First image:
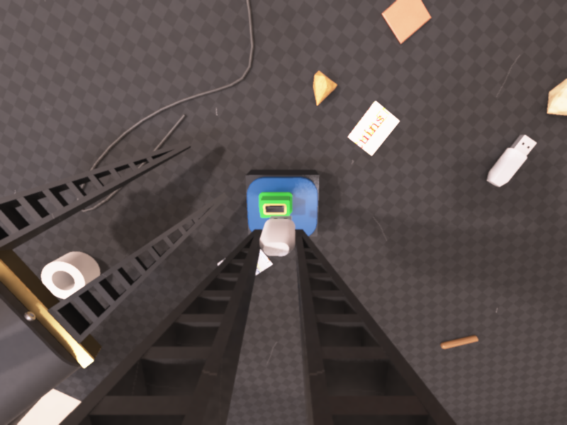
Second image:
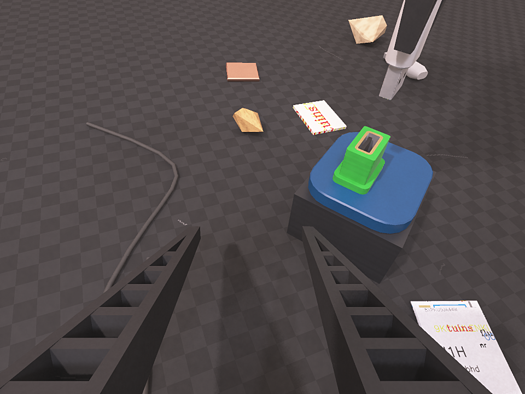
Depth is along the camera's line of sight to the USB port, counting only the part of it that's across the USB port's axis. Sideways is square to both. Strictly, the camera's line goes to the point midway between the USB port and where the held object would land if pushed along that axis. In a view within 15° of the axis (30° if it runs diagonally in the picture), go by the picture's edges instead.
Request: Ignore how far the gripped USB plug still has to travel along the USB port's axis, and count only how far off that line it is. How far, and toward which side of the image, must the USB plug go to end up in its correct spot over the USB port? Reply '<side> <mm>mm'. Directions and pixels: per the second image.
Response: left 1mm

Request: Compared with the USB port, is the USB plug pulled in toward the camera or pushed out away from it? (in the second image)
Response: Pushed out
